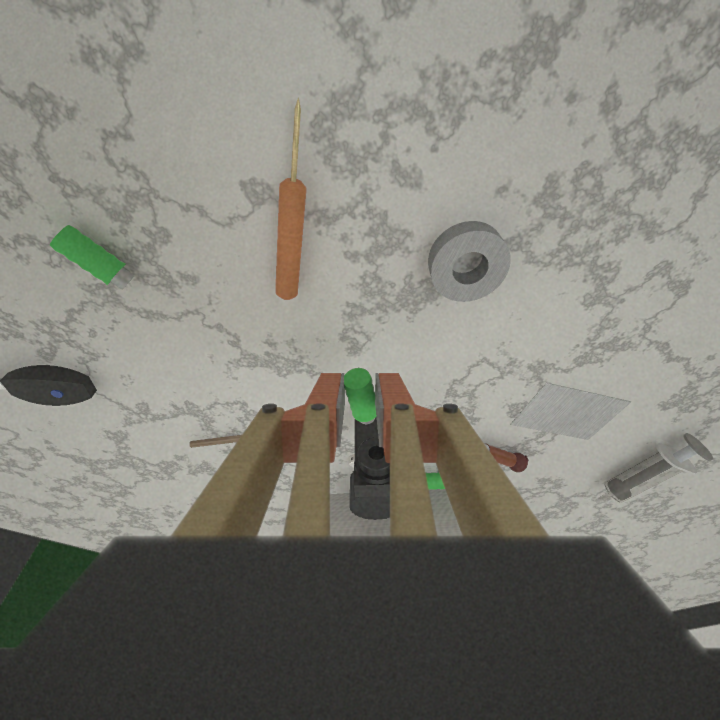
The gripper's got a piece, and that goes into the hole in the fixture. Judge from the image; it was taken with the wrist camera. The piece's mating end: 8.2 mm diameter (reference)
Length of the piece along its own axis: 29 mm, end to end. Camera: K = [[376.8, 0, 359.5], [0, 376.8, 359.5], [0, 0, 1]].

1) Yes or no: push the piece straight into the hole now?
No. Tilt the piece's back end 6 degrees right and 6 degrees away from the camera, pivoting on its tip. Move the piece 0.004 m right. Then push it straight in.
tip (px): (366, 417)
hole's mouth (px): (376, 452)
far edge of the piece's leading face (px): (366, 410)
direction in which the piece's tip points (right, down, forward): [0.16, 0.66, 0.73]
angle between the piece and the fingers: 57 degrees
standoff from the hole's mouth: 0.029 m
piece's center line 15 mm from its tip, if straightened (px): (365, 395)
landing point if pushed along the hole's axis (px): (369, 453)
